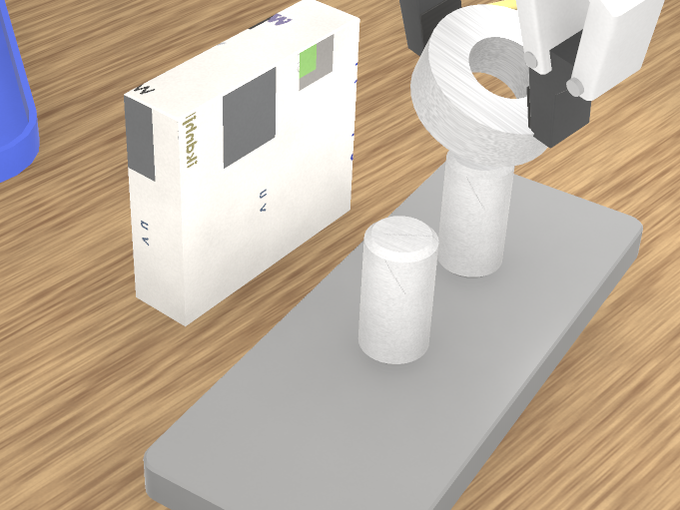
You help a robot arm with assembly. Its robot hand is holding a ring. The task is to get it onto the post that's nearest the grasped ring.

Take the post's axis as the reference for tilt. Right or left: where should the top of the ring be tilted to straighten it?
left

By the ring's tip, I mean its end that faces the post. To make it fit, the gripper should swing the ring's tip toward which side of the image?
Right

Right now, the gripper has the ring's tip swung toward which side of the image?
Left

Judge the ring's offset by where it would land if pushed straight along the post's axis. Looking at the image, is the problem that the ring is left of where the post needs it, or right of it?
It's left of it.

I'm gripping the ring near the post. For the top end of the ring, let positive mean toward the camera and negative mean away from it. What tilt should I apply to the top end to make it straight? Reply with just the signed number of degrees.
-20
